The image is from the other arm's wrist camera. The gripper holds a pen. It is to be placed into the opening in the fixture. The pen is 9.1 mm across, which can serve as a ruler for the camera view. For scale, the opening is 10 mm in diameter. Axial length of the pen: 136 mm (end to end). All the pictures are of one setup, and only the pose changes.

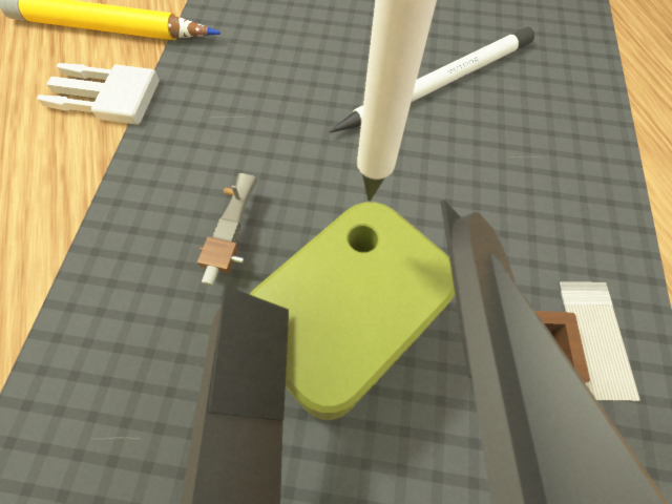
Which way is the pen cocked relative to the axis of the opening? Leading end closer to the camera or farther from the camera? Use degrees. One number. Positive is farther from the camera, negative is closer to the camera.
0
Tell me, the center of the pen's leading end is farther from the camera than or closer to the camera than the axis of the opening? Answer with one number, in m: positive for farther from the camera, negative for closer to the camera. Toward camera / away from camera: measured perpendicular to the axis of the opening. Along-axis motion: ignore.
0.0003
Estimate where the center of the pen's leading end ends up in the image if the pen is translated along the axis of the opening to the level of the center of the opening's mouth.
(362, 237)
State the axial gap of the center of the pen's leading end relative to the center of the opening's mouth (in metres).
0.0234 m

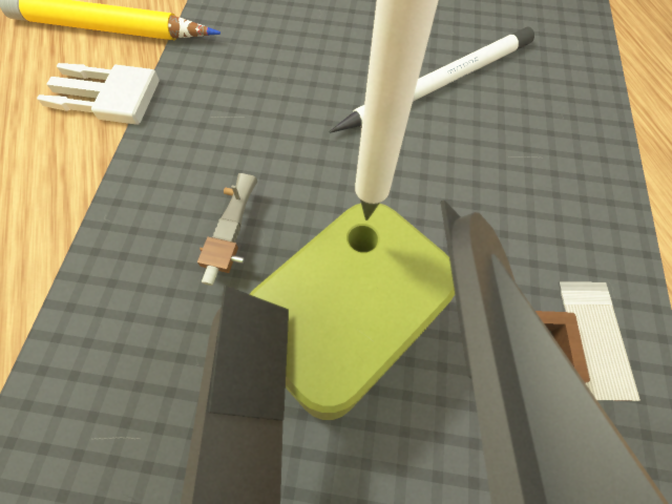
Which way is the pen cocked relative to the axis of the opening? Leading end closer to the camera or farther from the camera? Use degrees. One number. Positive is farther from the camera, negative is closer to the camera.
0
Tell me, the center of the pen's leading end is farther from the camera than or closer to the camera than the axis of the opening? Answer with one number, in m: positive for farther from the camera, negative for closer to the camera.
0.0000
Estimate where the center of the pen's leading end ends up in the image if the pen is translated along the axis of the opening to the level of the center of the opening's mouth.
(363, 238)
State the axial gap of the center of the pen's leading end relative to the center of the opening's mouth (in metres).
0.0127 m
